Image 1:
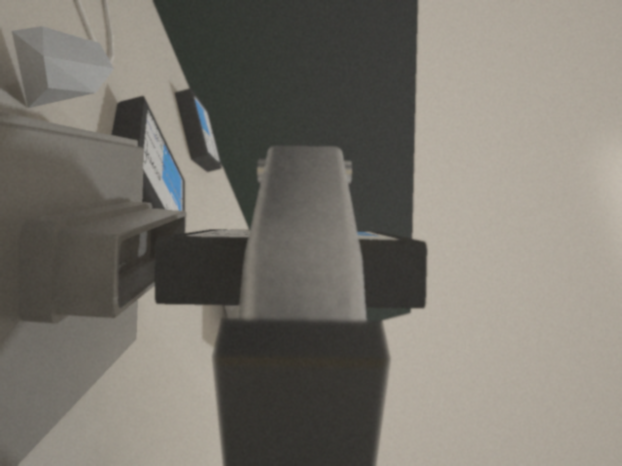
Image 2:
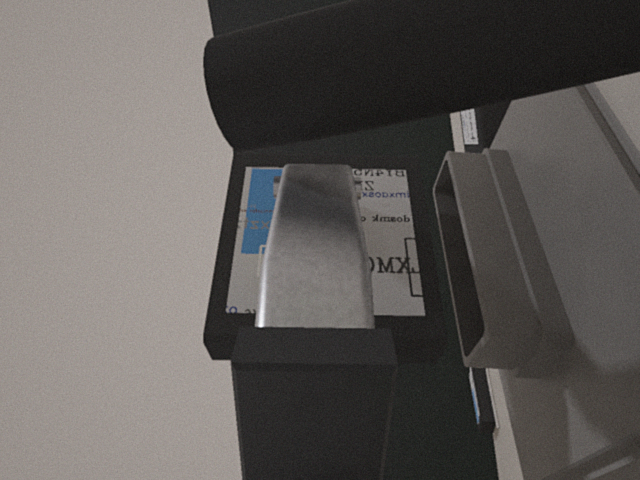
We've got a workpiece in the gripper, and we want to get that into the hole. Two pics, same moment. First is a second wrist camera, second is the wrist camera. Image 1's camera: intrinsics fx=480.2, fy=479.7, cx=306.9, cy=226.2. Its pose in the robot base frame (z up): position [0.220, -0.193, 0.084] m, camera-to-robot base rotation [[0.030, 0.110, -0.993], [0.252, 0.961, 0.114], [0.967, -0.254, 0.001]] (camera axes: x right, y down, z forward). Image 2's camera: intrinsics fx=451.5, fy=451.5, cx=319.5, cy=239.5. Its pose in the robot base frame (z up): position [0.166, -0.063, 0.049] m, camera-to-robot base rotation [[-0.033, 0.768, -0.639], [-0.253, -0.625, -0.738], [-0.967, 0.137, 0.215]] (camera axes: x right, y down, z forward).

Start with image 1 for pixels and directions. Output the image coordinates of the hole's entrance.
[159, 252]
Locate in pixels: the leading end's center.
[189, 258]
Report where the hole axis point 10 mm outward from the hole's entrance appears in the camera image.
[192, 254]
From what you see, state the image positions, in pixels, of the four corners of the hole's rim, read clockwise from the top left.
[119, 241], [185, 215], [183, 259], [117, 310]
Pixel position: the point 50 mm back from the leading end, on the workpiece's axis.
[357, 261]
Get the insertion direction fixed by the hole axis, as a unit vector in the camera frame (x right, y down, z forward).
[-1.00, -0.07, -0.04]
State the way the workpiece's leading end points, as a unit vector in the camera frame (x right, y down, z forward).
[-1.00, -0.02, -0.01]
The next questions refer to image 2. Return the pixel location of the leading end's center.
[425, 249]
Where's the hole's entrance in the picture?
[454, 247]
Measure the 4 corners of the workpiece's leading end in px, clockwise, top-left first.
[418, 153], [448, 344], [434, 366], [409, 184]
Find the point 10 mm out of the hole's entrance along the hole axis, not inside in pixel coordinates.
[423, 244]
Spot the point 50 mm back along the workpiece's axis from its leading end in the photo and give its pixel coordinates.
[263, 247]
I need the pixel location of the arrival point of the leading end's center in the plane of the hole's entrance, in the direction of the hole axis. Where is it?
[456, 252]
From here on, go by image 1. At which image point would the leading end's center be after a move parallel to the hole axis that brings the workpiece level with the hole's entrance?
[156, 256]
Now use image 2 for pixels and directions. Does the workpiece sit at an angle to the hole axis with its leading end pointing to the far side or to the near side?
near side
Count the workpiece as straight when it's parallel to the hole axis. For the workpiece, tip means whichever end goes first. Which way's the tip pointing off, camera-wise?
Toward the camera.
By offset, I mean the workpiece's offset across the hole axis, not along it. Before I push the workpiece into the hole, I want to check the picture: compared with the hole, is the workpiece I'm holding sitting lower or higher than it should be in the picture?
lower
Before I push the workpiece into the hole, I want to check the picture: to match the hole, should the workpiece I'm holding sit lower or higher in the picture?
higher
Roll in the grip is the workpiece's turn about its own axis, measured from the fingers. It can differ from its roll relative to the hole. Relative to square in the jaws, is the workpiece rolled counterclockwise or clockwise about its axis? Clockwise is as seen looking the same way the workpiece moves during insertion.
clockwise
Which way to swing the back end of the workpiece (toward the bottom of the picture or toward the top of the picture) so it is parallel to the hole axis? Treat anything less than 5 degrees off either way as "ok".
ok
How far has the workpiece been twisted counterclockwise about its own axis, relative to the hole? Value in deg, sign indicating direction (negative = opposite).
-5
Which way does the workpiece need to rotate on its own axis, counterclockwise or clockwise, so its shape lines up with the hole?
counterclockwise
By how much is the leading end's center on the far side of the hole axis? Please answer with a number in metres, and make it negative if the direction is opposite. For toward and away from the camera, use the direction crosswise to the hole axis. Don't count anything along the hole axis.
-0.0022
